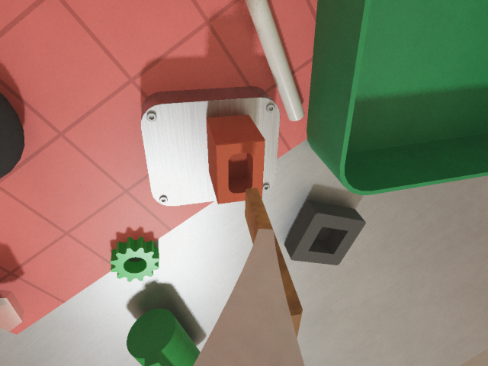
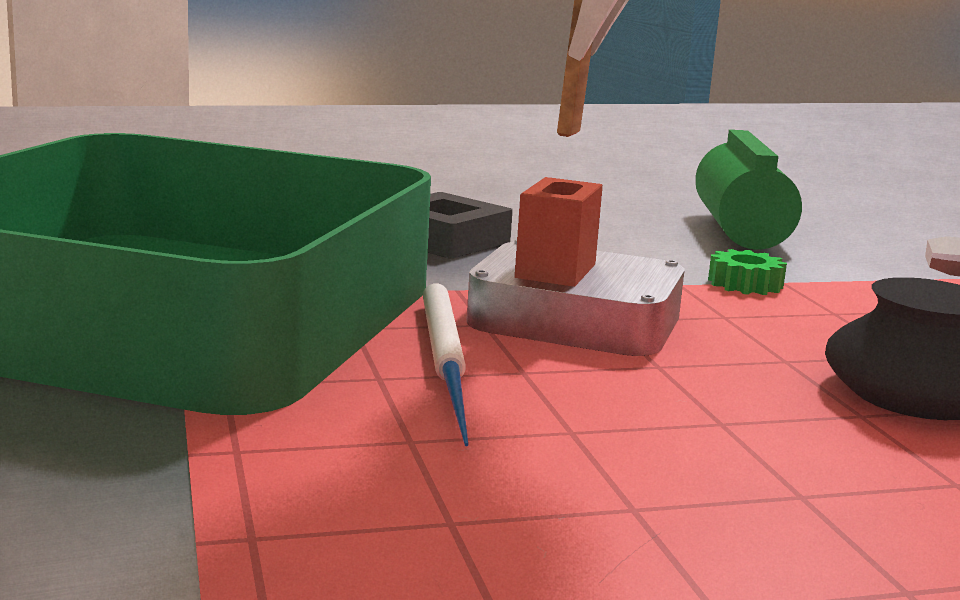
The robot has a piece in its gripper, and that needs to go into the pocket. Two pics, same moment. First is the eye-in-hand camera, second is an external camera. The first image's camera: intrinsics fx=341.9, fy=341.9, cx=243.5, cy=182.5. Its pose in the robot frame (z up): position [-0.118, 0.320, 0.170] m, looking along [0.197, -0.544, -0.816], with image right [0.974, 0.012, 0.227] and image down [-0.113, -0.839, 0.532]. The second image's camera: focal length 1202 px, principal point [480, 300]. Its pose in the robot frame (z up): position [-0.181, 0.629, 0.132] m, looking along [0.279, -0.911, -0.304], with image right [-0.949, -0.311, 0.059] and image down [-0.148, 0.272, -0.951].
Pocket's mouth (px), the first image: [240, 173]
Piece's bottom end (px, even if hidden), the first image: [250, 201]
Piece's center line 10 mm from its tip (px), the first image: [256, 217]
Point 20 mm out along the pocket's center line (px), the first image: [252, 200]
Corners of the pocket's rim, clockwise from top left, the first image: [228, 154], [253, 152], [252, 191], [228, 194]
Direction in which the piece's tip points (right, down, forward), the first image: [-0.18, -0.57, 0.80]
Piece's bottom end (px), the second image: [568, 134]
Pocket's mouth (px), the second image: [562, 188]
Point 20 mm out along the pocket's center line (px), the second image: [567, 129]
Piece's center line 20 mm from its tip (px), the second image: [576, 73]
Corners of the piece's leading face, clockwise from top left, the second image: [559, 135], [568, 131], [577, 133], [568, 137]
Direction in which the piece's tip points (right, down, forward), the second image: [-0.11, 0.95, 0.28]
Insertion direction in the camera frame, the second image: [-0.06, 0.95, 0.30]
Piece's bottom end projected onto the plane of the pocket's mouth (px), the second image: [563, 187]
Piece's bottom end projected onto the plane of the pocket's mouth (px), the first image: [240, 177]
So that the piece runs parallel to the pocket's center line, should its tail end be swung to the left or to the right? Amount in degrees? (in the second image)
Left, 3°
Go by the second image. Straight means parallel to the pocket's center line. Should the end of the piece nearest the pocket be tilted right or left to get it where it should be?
right
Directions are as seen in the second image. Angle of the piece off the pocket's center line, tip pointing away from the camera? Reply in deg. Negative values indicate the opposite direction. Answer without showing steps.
-2
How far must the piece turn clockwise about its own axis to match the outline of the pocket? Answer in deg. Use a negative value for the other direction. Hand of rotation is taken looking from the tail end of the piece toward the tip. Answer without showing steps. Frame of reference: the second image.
0
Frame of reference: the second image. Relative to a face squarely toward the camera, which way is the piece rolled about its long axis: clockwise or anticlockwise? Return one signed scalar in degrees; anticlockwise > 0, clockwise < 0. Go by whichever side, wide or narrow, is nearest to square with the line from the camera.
-13
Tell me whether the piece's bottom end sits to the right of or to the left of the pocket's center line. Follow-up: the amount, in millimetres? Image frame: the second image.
Right, 0.4 mm
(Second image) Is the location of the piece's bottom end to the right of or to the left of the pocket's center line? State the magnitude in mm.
Right, 0.4 mm
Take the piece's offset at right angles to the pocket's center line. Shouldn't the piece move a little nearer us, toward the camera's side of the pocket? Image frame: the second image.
Yes
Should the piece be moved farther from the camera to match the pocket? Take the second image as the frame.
No
